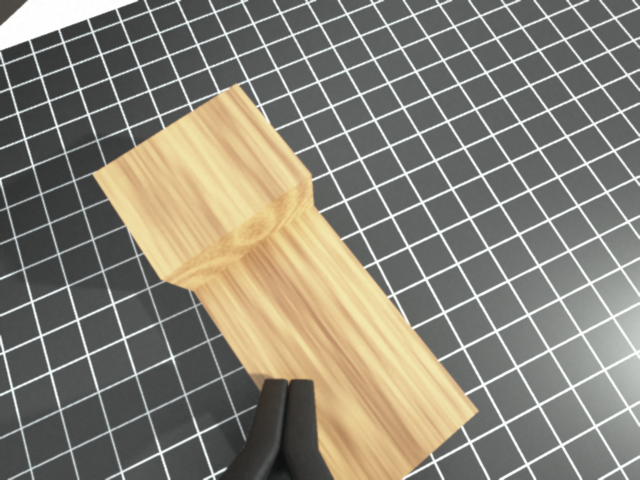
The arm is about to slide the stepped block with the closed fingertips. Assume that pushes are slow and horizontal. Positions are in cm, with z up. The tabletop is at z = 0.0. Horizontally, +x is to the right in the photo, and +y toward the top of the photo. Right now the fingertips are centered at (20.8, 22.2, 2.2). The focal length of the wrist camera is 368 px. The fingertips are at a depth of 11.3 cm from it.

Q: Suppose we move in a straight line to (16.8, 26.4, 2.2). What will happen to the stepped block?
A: It slides, and turns clockwise by about 15° (seen from above).
